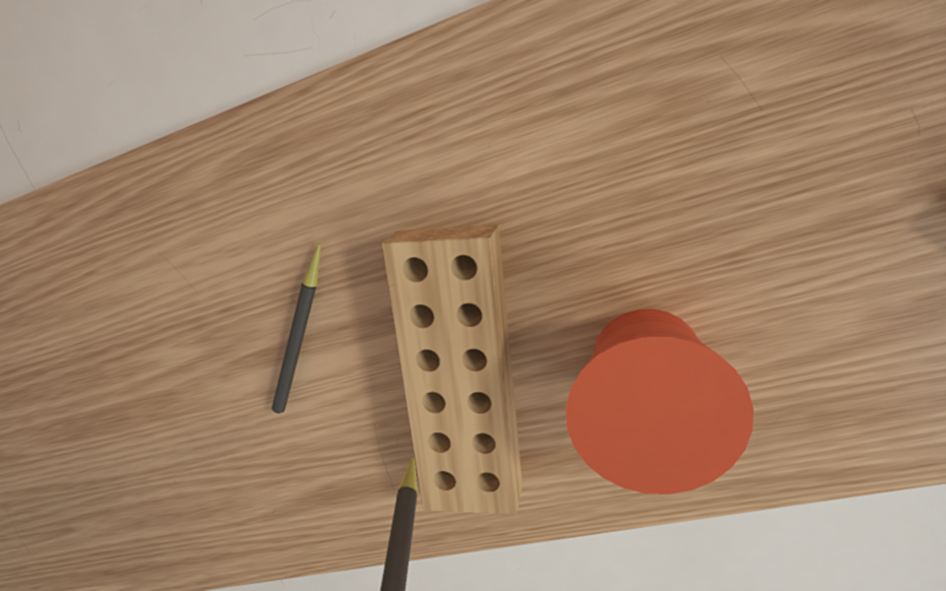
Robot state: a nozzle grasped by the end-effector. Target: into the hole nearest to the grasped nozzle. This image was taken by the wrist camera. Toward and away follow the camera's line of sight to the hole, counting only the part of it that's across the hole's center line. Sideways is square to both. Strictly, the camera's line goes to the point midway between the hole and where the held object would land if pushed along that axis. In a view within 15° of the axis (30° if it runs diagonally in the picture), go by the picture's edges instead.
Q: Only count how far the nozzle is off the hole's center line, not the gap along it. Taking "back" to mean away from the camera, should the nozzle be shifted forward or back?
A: back

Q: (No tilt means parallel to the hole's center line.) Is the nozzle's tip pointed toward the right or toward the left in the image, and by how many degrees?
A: Toward the left, 9.4°

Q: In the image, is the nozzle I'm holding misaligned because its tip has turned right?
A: No

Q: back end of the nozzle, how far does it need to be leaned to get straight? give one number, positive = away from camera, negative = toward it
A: +7.0°

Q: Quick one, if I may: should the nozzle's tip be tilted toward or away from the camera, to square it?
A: Toward

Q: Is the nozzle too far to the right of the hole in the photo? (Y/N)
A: Y
